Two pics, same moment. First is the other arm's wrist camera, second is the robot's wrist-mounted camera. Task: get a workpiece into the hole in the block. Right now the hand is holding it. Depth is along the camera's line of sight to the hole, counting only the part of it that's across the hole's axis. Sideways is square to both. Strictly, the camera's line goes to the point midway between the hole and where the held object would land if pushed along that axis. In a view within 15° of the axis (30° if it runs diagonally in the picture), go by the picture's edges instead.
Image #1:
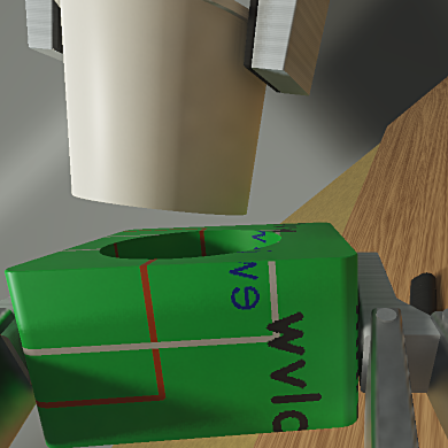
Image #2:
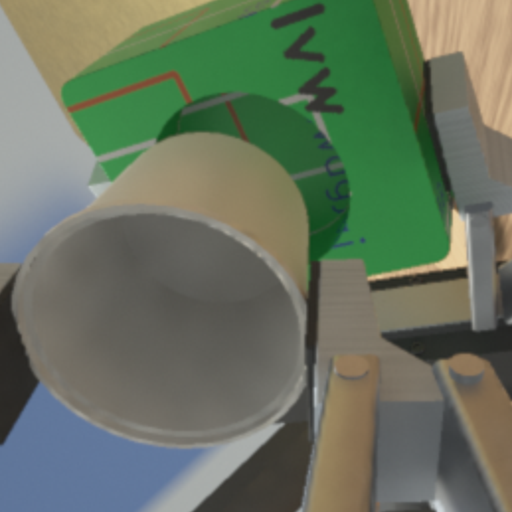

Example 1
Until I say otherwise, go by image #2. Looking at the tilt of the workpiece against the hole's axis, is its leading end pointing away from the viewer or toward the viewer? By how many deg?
away, 9 degrees
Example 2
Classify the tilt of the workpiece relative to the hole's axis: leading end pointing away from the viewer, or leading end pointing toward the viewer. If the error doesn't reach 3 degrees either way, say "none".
away
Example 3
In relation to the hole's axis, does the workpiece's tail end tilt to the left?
no
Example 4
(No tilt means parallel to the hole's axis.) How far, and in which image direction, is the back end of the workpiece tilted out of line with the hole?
4° to the right
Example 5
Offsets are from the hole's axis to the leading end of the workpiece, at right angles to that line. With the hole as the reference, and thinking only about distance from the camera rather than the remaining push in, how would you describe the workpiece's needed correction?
Closer to the camera
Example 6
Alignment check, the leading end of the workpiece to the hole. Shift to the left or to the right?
right
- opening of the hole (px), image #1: (196, 241)
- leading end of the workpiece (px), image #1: (166, 204)
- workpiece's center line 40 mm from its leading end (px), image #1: (175, 42)
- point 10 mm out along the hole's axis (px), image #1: (192, 205)
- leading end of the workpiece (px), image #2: (213, 224)
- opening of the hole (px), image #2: (249, 191)
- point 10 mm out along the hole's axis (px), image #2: (237, 213)
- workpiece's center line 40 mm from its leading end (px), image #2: (170, 327)
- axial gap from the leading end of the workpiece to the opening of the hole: 10.6 mm
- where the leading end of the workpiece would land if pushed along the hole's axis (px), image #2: (227, 201)
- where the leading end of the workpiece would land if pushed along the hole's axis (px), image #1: (171, 243)
